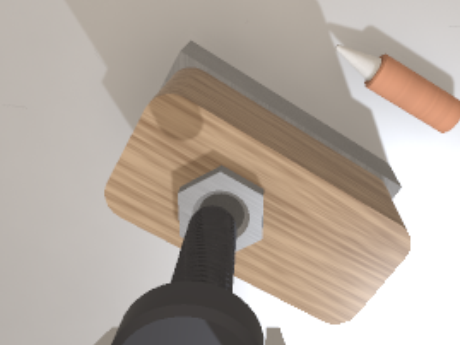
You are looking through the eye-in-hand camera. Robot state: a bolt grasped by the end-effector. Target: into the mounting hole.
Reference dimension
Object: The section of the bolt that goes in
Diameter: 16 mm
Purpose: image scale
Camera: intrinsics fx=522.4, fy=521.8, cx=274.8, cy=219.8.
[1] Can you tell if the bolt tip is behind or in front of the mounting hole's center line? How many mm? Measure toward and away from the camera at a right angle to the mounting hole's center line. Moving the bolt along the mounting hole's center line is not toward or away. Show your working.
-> Tip at (212, 227), mounting hole at (220, 216)
Gap along the axis ≈ 21.4 mm
Pushed straight in, it lands at (219, 200)
Its miss has a component of 15.8 px toward the viewer
Scale that way ≈ 2.45 px/mm
Offset = 15.8 / 2.45 = 6.4 mm
So: 6.4 mm in front
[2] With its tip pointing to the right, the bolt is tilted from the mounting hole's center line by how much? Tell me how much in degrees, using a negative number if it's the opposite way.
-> -1
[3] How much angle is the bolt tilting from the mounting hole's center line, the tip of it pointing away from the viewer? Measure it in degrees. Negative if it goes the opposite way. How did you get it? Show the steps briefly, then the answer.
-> If it were straight, the bolt would be seen about 28° from end-on
It's seen about 22° from end-on
Its tail end leans 28 - 22 = 6° toward the viewer, so its tip points away from the viewer
So: 6
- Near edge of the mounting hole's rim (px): (225, 196)
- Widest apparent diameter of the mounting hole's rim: 47 px
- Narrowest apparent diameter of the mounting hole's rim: 41 px
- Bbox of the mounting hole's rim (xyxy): [197, 195, 243, 237]
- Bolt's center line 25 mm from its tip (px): (206, 260)
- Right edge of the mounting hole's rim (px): (243, 221)
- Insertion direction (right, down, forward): [0.00, -0.45, 0.89]
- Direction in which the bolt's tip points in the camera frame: [-0.04, -0.36, 0.93]
